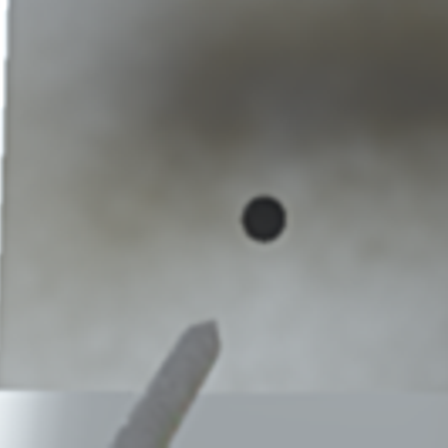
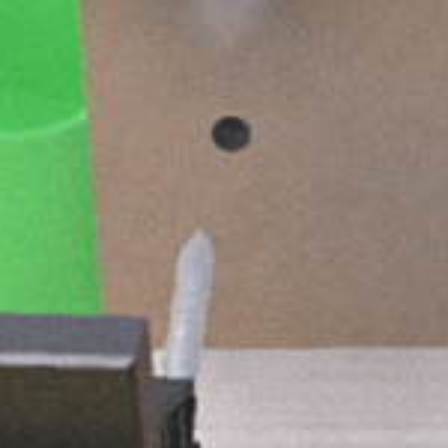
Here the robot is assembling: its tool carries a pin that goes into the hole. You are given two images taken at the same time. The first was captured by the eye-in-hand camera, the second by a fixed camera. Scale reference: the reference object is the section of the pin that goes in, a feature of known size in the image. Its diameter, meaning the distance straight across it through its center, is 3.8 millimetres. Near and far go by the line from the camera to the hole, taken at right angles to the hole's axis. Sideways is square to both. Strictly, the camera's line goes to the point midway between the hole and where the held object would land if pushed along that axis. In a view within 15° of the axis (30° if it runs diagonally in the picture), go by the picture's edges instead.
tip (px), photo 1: (214,322)
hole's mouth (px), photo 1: (264,219)
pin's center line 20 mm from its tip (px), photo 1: (153,422)
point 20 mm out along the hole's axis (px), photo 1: (233,280)
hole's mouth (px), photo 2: (231,134)
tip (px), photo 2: (200,232)
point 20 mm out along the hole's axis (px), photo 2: (222,220)
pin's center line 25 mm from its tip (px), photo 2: (183,351)
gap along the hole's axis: 24.3 mm
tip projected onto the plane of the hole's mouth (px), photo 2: (213,127)
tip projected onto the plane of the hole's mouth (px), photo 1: (254,240)
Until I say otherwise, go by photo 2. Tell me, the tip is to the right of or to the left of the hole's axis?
left
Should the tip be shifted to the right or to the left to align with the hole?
right
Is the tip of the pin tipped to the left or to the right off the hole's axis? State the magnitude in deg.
right, 1°
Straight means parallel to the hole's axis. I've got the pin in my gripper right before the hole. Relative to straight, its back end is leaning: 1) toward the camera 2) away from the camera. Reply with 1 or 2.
1
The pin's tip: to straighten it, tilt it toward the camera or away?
Toward, by 2°.
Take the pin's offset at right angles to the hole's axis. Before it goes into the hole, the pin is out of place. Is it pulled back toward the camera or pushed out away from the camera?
Pulled back
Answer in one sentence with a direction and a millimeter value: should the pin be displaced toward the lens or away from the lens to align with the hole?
It should be displaced 0.7 mm away from the lens.
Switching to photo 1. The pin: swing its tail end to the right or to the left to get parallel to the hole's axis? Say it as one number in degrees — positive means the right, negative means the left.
2
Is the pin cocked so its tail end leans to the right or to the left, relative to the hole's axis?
left
